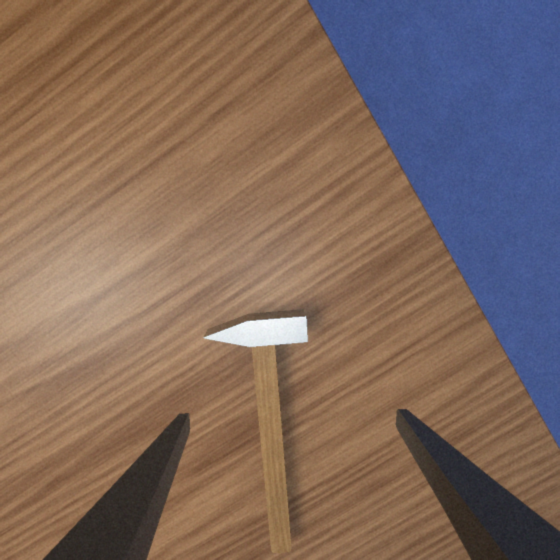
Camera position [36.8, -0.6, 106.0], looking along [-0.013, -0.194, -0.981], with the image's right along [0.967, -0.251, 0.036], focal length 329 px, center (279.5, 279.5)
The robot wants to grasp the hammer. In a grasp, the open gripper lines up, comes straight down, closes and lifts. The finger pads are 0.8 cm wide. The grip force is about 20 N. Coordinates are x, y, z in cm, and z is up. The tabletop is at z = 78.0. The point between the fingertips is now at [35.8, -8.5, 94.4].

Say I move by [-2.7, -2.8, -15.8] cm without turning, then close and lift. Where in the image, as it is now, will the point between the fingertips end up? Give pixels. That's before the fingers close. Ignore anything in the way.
[258, 345]

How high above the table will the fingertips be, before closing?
0.6 cm

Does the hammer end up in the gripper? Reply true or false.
true

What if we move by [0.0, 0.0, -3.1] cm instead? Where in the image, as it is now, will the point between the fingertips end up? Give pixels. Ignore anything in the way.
[289, 380]

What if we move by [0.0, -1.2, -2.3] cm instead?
[296, 410]
